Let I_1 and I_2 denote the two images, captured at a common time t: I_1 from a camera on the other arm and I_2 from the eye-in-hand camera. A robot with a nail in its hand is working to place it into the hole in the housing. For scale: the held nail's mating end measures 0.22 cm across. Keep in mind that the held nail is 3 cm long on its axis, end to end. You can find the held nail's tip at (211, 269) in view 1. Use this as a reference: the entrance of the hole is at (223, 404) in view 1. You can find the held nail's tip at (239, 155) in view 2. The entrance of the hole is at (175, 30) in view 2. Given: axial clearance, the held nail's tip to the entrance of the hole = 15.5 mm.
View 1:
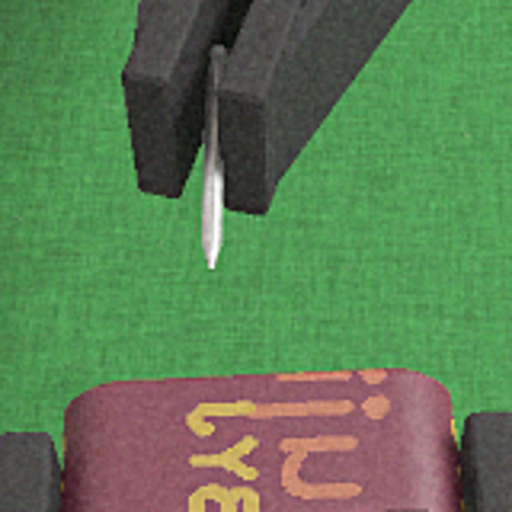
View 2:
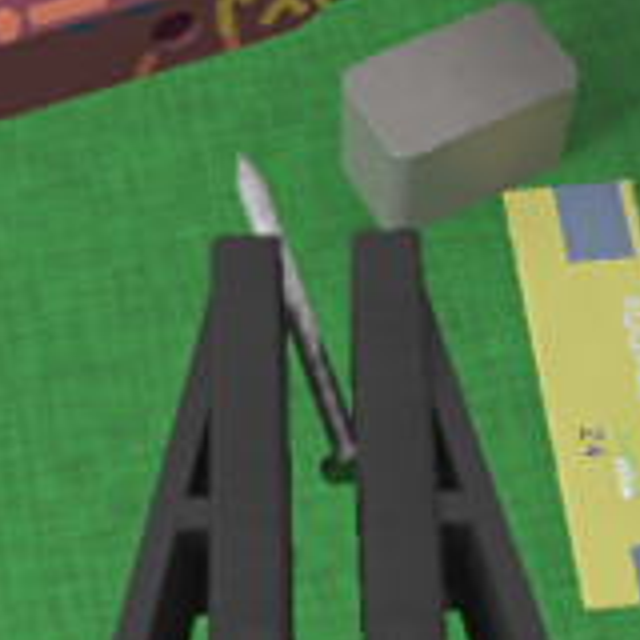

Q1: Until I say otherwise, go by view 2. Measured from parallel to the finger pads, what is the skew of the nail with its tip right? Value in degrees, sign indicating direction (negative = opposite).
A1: -16
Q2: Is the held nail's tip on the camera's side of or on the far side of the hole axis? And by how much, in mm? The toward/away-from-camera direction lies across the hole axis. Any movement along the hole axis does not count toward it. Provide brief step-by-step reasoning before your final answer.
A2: View 2: tip at (239, 155), hole at (175, 30)
View 1: tip at (211, 269), hole at (223, 404)
Let g be the gap along the axis, d the offset away from view 2's camera, and s the offset to the right in view 2
s ≈ 1.1 mm
In view 2 it looks 11.5 mm out along the axis: 0.8 g + 0.6 d = 11.5
In view 1 it looks 13.9 mm out along the axis: 0.84 g - 0.54 d + 0.07 s = 13.9
Solving: g = 15.5 mm, d = -1.5 mm
Final answer: camera's side, 1.5 mm
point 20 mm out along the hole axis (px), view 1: (219, 244)
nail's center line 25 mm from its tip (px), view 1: (214, 91)
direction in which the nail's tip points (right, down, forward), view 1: [-0.02, 0.87, -0.49]
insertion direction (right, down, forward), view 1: [0.01, 0.87, -0.49]
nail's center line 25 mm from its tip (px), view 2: (335, 417)
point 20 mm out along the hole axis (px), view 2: (249, 212)
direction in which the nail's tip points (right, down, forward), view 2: [-0.29, -0.83, 0.48]
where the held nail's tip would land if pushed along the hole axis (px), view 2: (182, 15)
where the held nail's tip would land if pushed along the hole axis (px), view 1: (214, 395)
